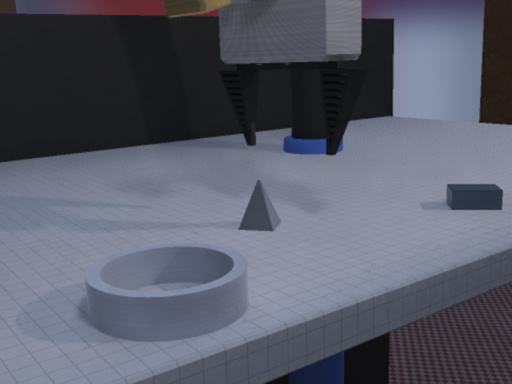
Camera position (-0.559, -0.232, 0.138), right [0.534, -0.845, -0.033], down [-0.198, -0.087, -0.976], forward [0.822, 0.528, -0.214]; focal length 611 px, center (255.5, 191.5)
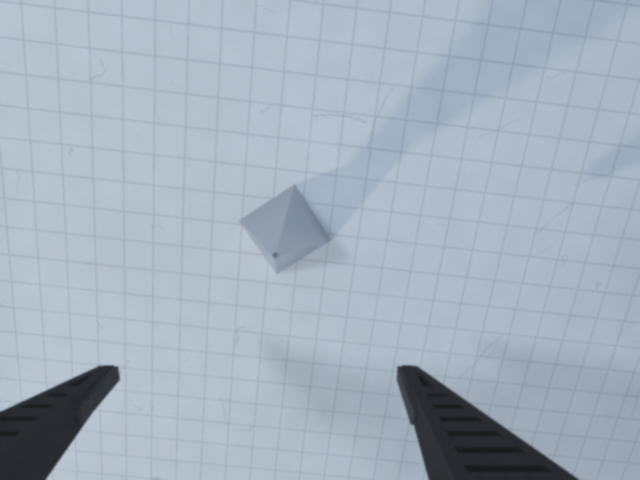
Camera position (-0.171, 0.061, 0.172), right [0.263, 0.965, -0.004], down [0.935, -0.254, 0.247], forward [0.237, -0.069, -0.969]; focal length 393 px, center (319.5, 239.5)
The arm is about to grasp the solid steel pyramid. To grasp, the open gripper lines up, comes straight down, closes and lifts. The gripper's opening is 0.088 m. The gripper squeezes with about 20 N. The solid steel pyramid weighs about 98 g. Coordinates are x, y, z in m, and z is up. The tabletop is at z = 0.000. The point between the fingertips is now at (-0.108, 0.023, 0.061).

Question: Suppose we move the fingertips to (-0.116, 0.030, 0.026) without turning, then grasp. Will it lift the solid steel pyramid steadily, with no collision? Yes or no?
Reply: No

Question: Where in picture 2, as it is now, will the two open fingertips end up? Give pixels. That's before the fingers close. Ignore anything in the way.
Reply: (172, 300) and (393, 299)

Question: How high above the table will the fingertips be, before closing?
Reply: 0.026 m

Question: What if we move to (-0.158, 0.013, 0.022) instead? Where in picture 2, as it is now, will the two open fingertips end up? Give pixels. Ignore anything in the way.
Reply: (95, 208) and (324, 207)
